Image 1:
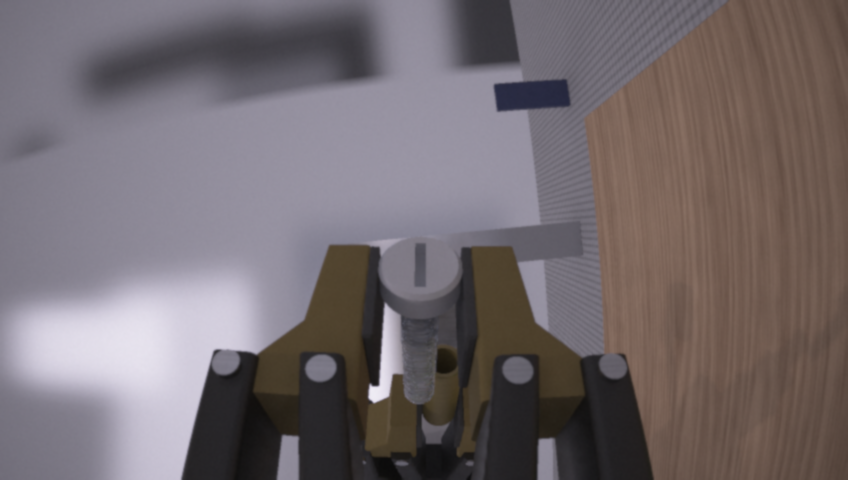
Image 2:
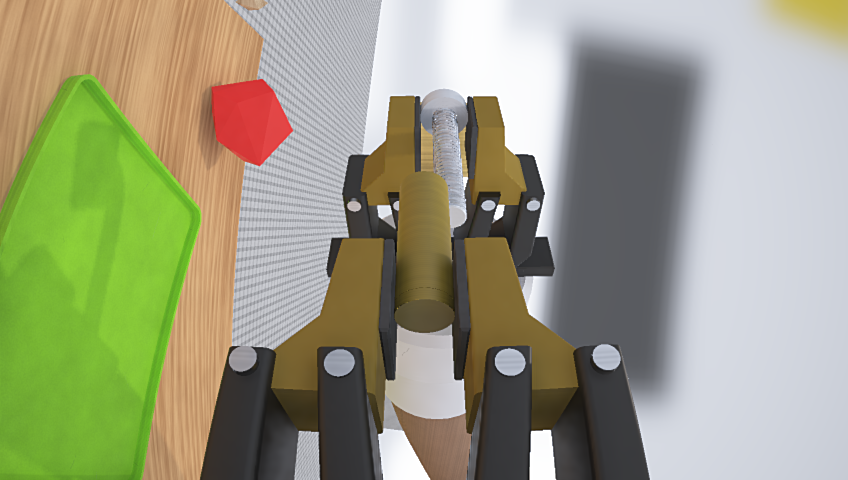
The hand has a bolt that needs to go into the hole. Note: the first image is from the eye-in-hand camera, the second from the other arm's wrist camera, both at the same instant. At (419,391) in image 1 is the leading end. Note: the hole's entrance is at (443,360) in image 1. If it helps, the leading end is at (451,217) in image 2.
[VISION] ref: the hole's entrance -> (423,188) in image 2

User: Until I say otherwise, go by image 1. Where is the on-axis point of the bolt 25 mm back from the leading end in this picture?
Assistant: (419,342)
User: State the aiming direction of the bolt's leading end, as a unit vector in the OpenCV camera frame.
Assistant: [0.00, 0.69, 0.72]
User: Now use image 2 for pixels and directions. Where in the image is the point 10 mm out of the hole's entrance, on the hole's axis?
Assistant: (423,162)
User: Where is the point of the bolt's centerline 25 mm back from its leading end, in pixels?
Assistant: (447,156)
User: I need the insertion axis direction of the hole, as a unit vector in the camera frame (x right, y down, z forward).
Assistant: [-0.01, 0.73, -0.68]
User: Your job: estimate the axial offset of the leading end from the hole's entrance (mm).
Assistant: 0
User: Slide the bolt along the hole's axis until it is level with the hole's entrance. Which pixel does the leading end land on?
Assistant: (451,218)
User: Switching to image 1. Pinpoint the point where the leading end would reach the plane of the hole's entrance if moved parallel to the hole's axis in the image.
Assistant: (419,391)
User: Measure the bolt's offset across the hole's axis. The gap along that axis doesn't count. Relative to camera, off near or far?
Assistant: Near
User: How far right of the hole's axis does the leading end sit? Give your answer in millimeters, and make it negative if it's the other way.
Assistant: -6
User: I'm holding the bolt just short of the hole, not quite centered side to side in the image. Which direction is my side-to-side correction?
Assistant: Rightward.
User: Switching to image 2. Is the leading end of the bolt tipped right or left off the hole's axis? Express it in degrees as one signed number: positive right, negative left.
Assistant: 0
